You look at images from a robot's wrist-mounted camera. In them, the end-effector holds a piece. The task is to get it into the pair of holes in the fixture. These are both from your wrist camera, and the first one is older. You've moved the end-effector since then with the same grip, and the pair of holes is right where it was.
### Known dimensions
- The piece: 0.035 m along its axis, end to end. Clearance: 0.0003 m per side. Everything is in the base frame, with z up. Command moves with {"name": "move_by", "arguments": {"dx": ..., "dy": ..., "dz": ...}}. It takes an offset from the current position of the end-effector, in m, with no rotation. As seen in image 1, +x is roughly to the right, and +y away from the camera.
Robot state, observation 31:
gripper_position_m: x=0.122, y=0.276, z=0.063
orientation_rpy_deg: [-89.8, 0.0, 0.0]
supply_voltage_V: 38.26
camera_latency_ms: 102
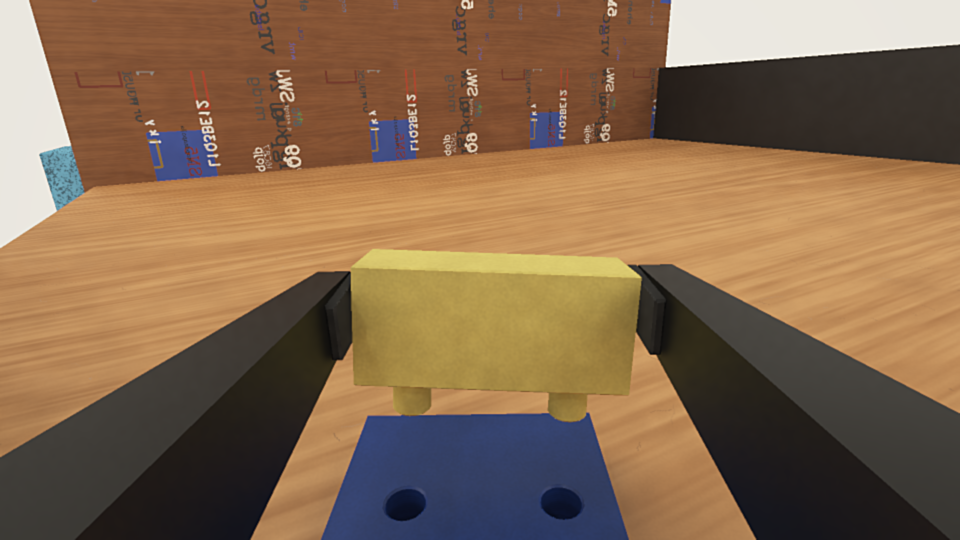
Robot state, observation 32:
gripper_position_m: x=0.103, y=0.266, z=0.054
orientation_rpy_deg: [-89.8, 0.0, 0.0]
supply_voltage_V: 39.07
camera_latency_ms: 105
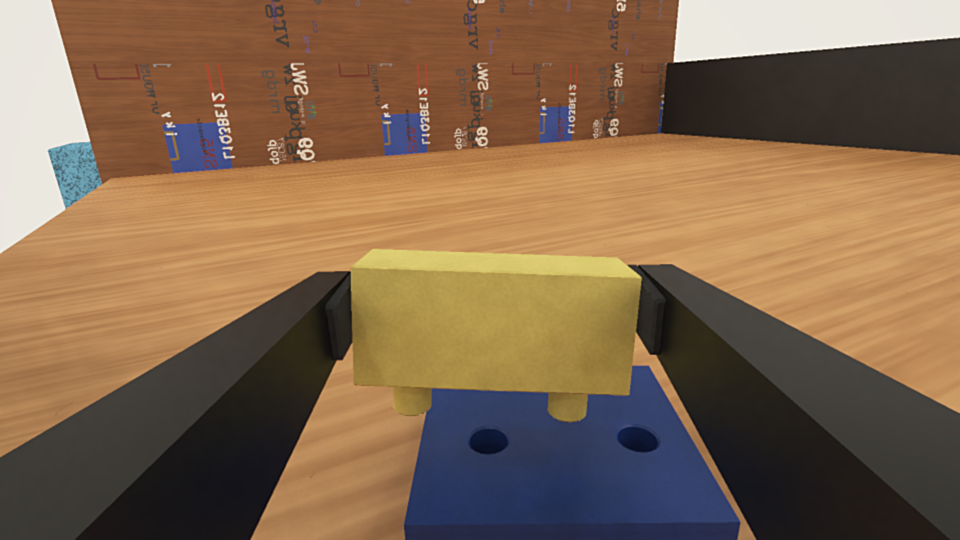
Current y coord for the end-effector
0.266 m
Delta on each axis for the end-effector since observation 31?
x=-0.019, y=-0.010, z=-0.009
